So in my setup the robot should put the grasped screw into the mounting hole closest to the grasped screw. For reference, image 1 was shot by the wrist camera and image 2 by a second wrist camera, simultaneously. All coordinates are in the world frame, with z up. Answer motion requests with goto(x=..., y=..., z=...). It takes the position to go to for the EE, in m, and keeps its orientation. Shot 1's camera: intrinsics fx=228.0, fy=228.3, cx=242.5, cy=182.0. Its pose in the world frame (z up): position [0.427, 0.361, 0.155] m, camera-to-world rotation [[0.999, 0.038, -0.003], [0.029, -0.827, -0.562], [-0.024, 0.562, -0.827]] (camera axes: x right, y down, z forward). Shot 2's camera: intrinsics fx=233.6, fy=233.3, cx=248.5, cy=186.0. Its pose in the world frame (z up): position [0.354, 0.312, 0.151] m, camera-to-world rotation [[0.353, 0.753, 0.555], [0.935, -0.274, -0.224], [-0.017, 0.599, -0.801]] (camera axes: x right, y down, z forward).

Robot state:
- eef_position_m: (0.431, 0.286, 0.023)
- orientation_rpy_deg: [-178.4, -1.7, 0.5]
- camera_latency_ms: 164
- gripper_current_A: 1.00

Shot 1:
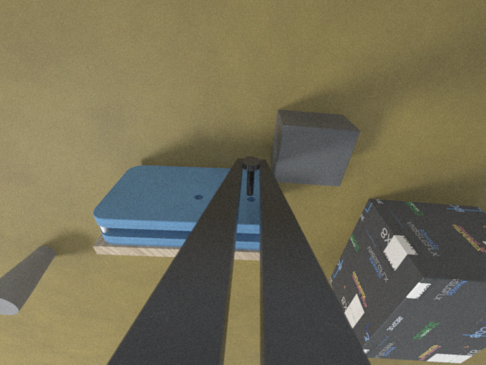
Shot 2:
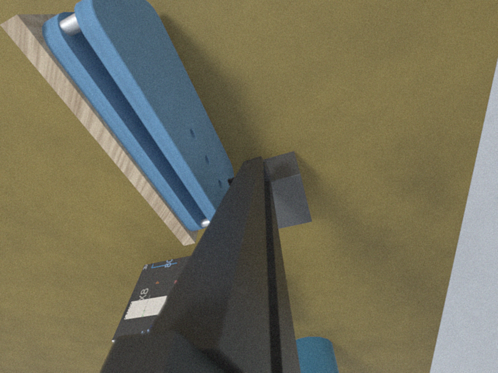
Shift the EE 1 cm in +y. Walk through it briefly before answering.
Now at (0.431, 0.286, 0.023)
Move by (0.000, 0.010, 0.000)
x: 0.431 + 0.000 = 0.431
y: 0.286 + 0.010 = 0.296
z: 0.023 + 0.000 = 0.023
Answer: goto(x=0.431, y=0.296, z=0.023)

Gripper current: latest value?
1.00 A
